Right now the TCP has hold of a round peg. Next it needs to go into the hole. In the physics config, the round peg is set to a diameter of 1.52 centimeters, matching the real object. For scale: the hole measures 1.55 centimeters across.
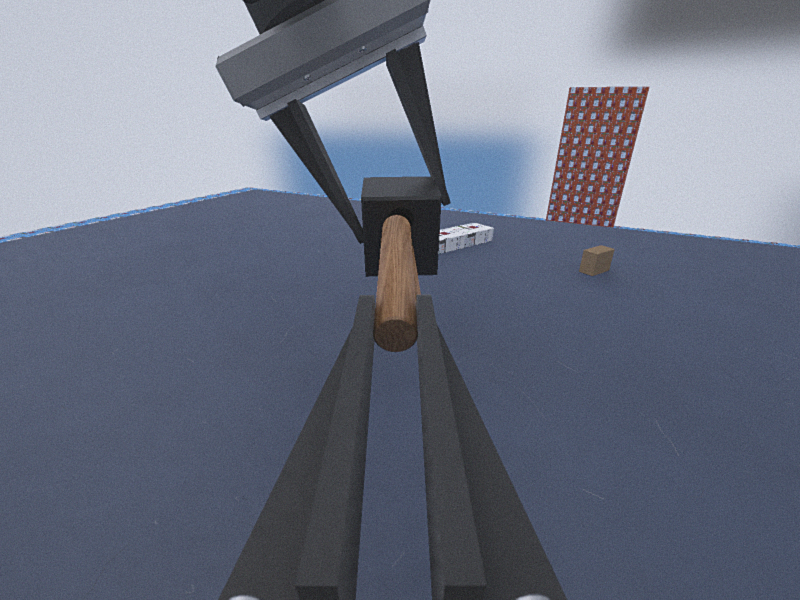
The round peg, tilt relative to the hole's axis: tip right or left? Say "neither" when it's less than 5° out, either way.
neither

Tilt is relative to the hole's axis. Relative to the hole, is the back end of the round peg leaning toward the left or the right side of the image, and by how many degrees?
Toward the left side, 2 degrees

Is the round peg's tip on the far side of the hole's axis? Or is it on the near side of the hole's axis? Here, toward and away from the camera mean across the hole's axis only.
Near side

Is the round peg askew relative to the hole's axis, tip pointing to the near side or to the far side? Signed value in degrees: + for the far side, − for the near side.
+1

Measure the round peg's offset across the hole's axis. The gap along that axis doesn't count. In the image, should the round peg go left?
No

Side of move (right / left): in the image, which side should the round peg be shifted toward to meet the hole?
Right
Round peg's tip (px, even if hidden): (396, 228)
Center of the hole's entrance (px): (401, 219)
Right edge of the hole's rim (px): (413, 218)
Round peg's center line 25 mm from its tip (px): (396, 246)
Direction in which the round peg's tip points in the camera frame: [0.00, -0.53, 0.85]
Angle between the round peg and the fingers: 0°
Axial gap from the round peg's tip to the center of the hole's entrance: 20 mm
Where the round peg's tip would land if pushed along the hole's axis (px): (395, 215)
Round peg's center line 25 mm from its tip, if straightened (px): (398, 247)
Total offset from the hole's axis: 5 mm
